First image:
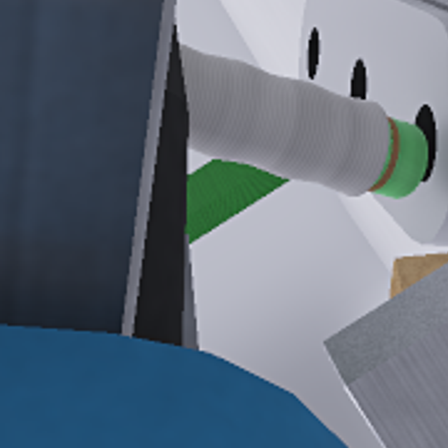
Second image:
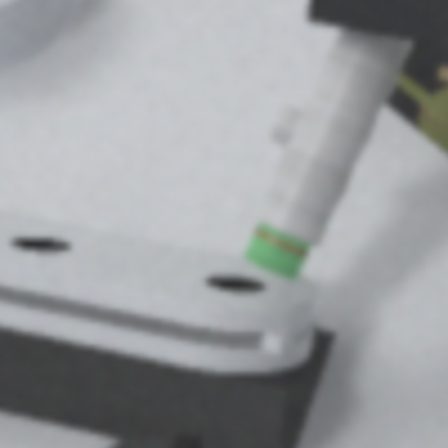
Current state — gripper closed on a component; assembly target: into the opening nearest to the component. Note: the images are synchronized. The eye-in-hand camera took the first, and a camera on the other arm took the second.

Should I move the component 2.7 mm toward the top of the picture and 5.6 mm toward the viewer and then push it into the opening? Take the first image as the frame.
Not yet. That move goes the wrong way. Tilt the component's rear end 10.3 deg toward the bottom of the picture and 17.1 deg away from the viewer, pivoting on its leading end. Shift the component 2.7 mm toward the top of the picture and 5.6 mm away from the viewer. Then guide it straight in.
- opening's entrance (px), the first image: (424, 143)
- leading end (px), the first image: (405, 161)
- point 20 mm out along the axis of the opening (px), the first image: (282, 131)
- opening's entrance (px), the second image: (235, 283)
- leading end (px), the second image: (269, 268)
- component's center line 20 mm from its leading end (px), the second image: (317, 163)
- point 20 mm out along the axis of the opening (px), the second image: (249, 172)
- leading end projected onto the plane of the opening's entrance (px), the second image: (266, 292)
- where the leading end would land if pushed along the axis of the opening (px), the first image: (436, 164)
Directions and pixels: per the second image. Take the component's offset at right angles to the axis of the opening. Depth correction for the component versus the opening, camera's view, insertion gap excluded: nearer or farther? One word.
farther
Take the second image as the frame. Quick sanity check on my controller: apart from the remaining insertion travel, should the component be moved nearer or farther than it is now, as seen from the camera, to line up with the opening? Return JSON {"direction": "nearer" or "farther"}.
{"direction": "farther"}
